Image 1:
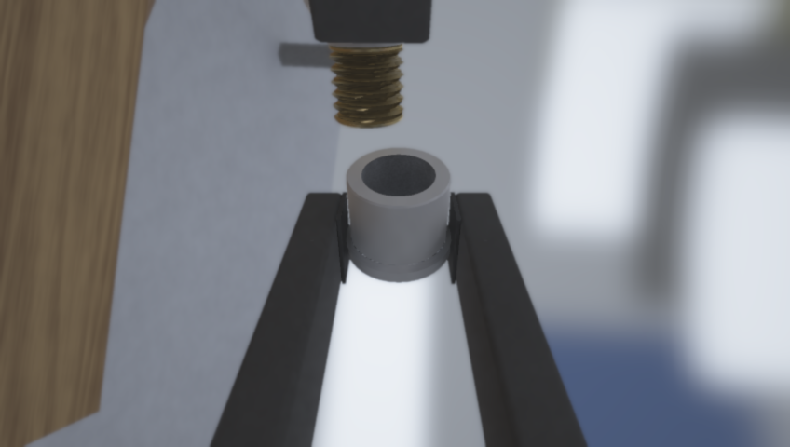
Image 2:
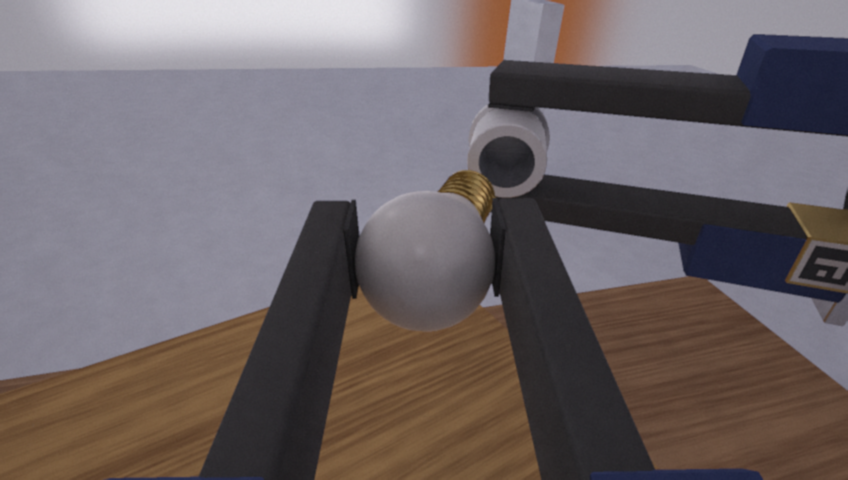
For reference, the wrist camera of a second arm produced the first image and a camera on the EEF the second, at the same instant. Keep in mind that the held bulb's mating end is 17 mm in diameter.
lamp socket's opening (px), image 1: x=398, y=174
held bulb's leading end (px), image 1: x=369, y=118
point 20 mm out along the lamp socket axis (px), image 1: x=398, y=92
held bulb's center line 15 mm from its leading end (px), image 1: x=366, y=51
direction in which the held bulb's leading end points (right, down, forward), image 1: [0.01, 0.87, 0.50]
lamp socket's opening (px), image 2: x=506, y=162
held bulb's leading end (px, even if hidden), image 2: x=469, y=193
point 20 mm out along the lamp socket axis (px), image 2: x=503, y=191
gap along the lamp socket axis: 9.0 mm
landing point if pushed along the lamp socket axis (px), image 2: x=472, y=181
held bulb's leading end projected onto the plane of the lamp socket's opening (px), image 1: x=370, y=151
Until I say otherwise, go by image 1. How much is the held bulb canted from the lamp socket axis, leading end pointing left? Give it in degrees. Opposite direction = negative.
-0.1
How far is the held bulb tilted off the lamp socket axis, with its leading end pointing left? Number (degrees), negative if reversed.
-0.1
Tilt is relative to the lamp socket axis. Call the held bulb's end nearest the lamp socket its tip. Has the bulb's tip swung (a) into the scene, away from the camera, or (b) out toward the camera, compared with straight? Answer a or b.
b
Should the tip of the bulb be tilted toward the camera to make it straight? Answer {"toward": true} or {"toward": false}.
{"toward": false}
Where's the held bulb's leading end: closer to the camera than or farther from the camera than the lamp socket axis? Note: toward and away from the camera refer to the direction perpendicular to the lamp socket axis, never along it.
farther
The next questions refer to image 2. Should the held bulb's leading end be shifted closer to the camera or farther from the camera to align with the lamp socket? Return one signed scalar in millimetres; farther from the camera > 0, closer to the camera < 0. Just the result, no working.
-7.9
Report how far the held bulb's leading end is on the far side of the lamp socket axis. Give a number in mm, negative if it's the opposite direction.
7.9
